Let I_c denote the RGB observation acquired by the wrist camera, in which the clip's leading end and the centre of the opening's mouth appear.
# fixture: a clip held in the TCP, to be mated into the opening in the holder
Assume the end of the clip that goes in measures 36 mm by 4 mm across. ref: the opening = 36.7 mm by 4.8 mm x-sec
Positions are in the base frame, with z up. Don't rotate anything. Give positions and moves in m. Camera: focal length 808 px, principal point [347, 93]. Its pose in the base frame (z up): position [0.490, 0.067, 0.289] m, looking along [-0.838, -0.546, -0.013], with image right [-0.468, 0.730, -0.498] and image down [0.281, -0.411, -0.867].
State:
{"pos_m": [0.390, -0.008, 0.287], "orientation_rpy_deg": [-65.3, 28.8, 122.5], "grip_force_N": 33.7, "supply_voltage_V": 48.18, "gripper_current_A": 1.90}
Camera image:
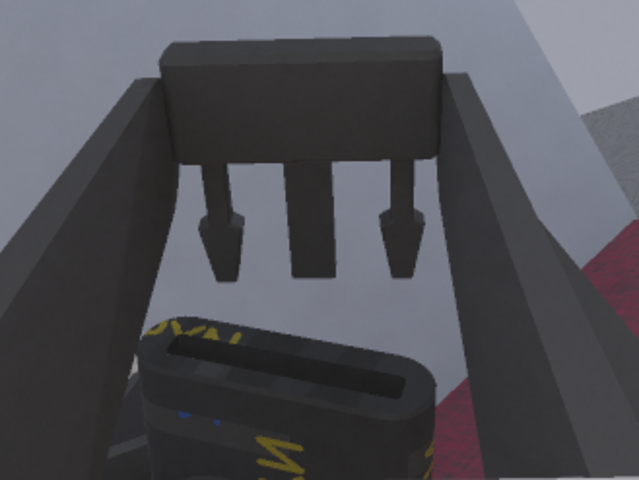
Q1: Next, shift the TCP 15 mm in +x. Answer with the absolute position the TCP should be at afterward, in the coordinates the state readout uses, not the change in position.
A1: [0.405, -0.008, 0.287]
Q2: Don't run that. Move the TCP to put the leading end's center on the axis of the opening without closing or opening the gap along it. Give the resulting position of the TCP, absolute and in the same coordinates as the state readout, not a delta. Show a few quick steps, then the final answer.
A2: Now at [0.390, -0.008, 0.287]
Move by [0.016, 0.003, -0.003]
x: 0.390 + 0.016 = 0.406
y: -0.008 + 0.003 = -0.005
z: 0.287 - 0.003 = 0.284
=> [0.406, -0.005, 0.284]
